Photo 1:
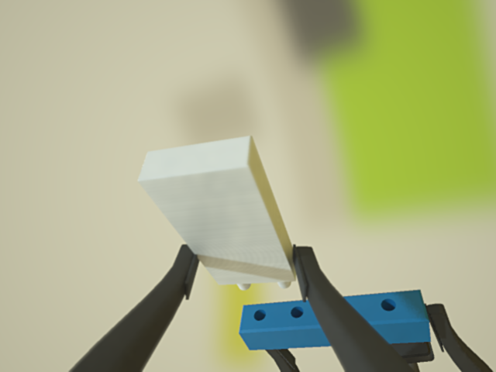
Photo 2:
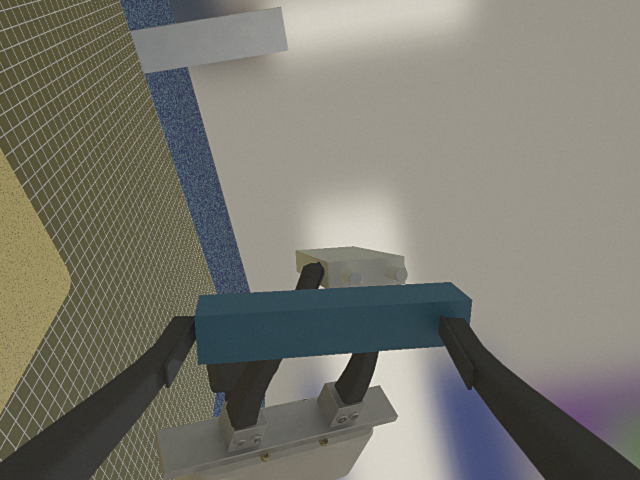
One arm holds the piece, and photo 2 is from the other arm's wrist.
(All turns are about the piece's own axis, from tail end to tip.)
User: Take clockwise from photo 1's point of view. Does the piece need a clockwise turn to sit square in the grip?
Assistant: no
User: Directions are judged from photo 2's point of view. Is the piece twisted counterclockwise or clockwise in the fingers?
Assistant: counterclockwise
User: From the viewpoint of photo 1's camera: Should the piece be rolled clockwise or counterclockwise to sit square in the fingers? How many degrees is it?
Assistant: counterclockwise, 3.8°
